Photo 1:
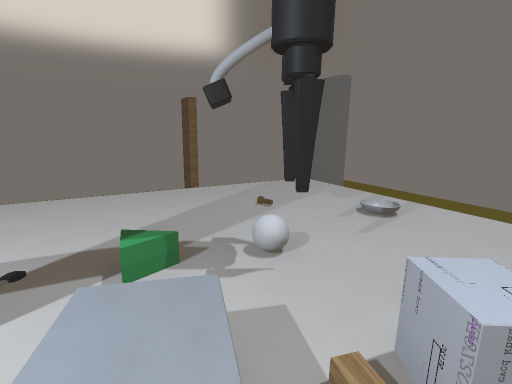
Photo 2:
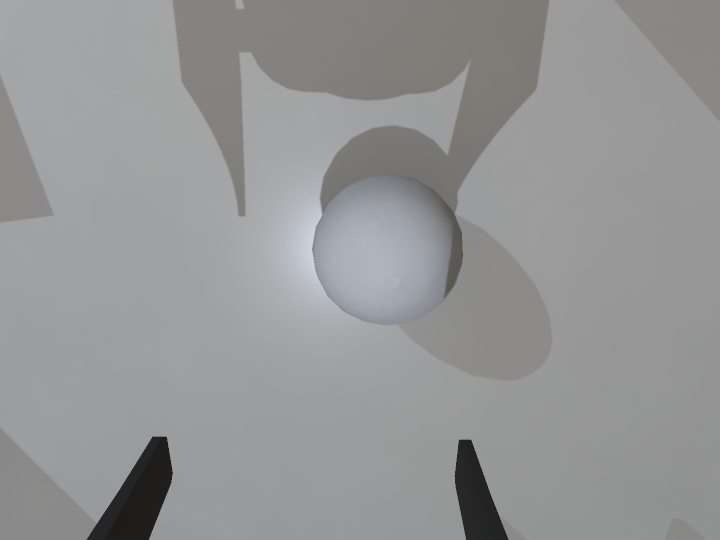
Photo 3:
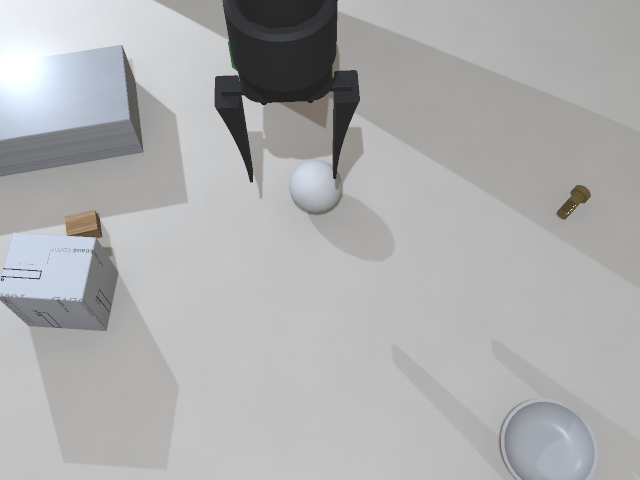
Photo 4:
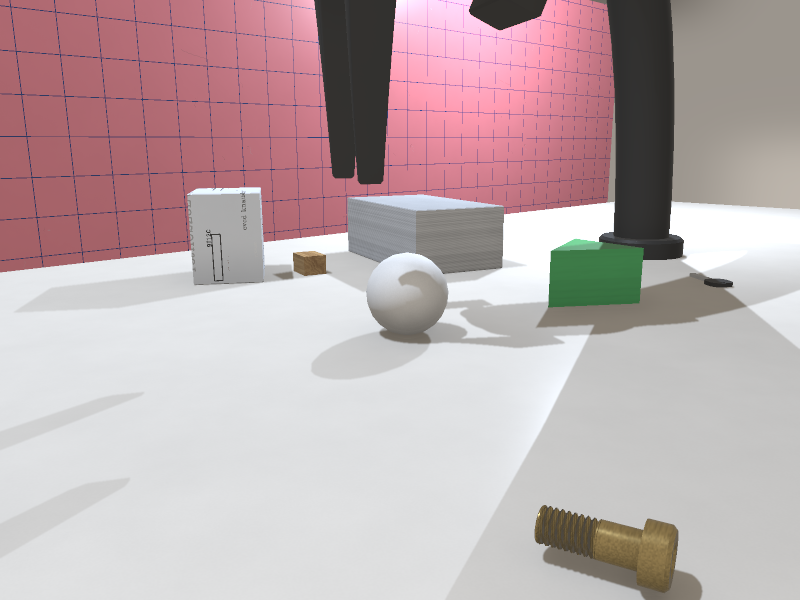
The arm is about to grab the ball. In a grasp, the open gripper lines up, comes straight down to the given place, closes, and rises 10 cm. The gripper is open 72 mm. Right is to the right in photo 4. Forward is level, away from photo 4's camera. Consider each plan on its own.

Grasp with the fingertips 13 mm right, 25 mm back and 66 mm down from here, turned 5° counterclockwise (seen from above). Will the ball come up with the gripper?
No

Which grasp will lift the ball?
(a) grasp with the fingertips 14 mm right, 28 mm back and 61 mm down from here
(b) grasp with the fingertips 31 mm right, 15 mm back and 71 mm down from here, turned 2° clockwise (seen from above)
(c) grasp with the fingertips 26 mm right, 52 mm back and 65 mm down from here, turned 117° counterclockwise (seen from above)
(b)
